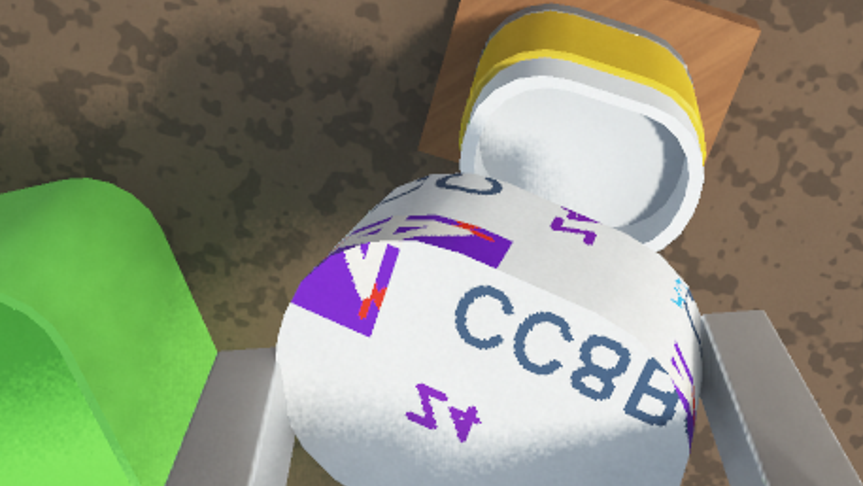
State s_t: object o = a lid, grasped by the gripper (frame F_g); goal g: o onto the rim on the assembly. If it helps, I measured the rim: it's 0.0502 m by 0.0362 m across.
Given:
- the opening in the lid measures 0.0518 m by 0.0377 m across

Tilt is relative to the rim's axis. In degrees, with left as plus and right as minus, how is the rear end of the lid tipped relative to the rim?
+10°
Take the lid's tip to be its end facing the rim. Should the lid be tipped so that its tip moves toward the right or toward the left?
Its tip should move toward the left.
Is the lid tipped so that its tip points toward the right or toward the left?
Its tip points toward the right.
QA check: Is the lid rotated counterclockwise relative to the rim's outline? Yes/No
No
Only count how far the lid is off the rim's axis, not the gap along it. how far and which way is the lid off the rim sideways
9 mm left
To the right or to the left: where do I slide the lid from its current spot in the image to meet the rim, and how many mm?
To the right, 9 mm
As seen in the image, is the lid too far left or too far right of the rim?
Too far left
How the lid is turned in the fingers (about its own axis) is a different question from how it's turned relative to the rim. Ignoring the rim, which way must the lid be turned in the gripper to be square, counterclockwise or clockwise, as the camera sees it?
It must be turned counterclockwise in the gripper.
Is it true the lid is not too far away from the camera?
Yes
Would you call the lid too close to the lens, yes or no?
Yes
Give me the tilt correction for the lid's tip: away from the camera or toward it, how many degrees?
Toward the camera, 3°
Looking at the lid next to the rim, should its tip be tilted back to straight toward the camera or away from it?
Its tip should be tilted back toward the camera.
